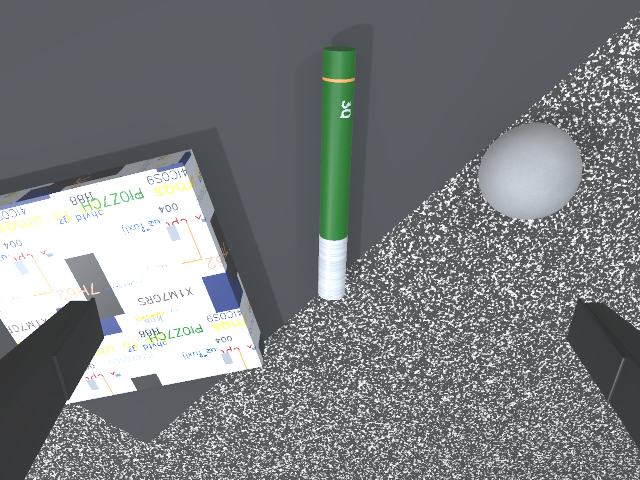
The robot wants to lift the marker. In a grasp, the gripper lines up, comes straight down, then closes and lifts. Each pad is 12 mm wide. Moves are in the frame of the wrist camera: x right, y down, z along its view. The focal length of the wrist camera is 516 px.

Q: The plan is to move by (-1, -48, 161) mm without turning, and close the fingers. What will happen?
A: It's held firmly, and lifts cleanly.

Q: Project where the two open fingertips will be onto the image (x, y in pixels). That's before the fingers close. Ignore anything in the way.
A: (224, 185) and (426, 186)

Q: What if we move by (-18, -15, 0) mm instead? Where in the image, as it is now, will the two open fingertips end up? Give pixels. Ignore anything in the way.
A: (22, 251) and (494, 253)

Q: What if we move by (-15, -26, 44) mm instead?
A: (111, 215) and (457, 216)

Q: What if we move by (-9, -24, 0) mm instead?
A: (59, 214) and (531, 216)
